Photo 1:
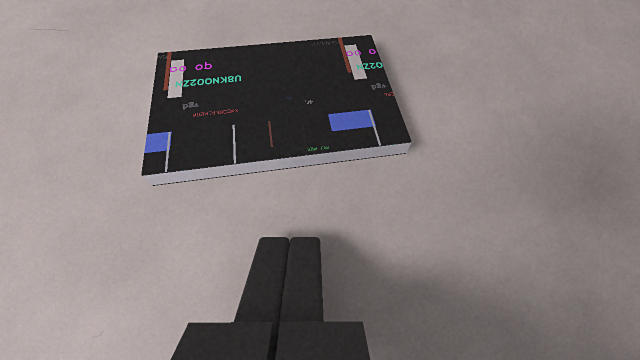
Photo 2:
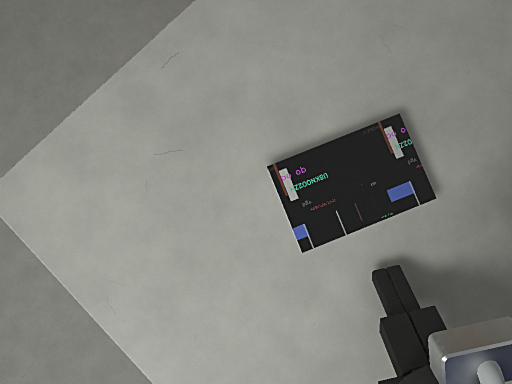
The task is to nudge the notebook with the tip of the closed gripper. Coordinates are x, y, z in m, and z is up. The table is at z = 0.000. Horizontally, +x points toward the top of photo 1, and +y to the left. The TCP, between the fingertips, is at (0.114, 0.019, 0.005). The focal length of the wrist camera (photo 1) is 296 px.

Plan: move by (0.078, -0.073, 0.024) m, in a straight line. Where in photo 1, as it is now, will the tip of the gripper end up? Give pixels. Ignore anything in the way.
(432, 92)

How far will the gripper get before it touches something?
All the way
